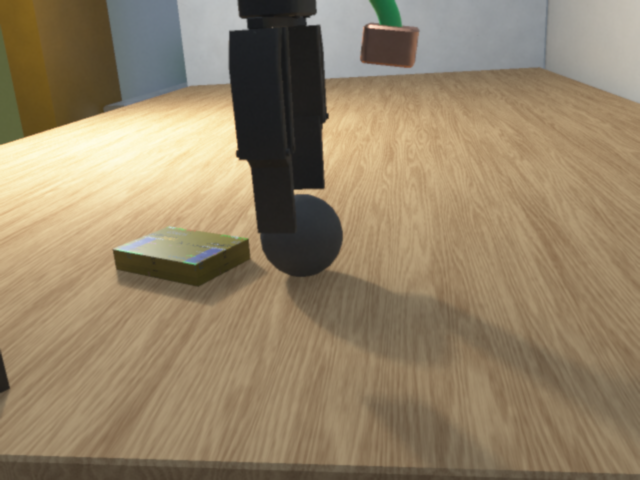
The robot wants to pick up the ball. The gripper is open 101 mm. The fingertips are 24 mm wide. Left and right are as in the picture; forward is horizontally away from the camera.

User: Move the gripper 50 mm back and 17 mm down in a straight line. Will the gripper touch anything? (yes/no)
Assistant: yes
